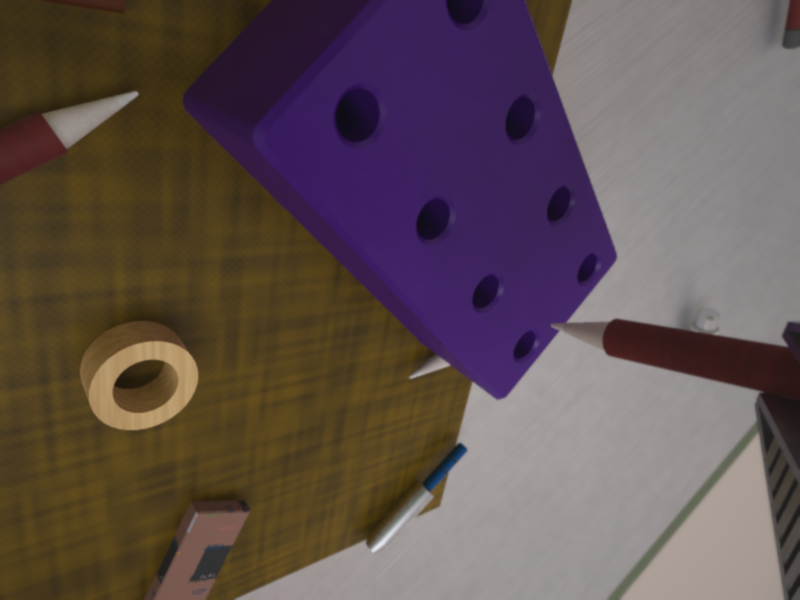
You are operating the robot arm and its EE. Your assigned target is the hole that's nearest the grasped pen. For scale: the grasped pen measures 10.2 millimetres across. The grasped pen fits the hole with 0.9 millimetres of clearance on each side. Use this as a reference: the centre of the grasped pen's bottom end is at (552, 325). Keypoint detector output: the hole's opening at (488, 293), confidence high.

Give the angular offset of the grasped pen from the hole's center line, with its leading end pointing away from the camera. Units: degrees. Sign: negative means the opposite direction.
12

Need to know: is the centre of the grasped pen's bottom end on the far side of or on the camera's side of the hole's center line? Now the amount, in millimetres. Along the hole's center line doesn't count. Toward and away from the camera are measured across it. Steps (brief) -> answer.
Leading end at (552, 325), hole at (488, 293)
Gap along the axis ≈ 26.7 mm
Pushed straight in, it lands at (488, 289)
Its miss has a component of 2.0 px towards the camera
Scale that way ≈ 1.84 px/mm
Offset = 2.0 / 1.84 = 1.1 mm
Answer: 1.1 mm to the camera's side

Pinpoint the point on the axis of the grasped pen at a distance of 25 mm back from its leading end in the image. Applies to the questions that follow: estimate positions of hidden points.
(627, 340)

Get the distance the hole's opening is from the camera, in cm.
18.4 cm

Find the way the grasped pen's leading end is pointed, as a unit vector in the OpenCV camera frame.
[-0.55, -0.12, 0.83]

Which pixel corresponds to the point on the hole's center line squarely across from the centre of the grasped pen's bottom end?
(551, 329)
